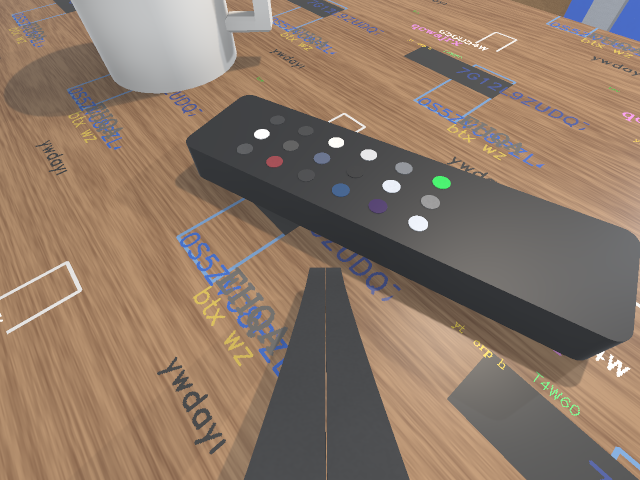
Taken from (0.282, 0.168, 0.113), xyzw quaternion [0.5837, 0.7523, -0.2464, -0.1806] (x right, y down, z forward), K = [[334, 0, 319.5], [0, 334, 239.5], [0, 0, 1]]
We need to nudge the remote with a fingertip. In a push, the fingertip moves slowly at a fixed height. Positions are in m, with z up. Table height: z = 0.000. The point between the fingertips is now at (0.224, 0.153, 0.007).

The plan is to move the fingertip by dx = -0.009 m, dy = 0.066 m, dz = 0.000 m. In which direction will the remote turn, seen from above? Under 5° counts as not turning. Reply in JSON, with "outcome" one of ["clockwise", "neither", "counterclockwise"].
{"outcome": "counterclockwise"}

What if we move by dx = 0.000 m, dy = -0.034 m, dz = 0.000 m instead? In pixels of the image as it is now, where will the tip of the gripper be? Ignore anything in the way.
(237, 257)

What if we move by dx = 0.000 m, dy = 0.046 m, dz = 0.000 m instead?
(456, 304)
